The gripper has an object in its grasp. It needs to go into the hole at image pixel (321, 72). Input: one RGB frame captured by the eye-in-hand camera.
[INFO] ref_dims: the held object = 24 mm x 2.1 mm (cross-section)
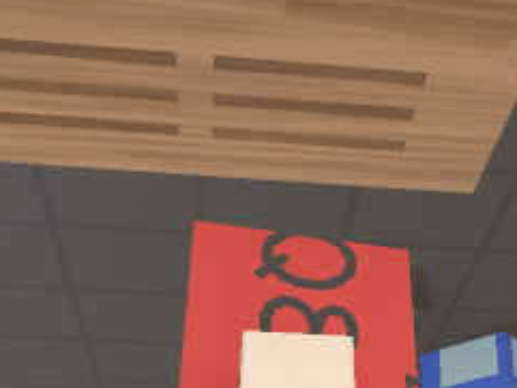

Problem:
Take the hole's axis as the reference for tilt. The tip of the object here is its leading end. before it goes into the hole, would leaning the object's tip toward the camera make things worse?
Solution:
no
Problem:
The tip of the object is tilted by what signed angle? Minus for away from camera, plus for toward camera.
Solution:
-9°
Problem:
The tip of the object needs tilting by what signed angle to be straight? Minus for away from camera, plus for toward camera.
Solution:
+9°
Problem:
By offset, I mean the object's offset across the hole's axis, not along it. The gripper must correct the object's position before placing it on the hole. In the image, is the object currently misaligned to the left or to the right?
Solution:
To the left
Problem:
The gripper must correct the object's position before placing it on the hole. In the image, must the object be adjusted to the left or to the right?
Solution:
To the right
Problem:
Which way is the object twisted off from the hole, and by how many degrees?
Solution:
Clockwise, 7°
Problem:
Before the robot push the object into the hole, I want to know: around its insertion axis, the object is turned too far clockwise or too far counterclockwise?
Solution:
Too far clockwise
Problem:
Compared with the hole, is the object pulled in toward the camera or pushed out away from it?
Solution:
Pushed out
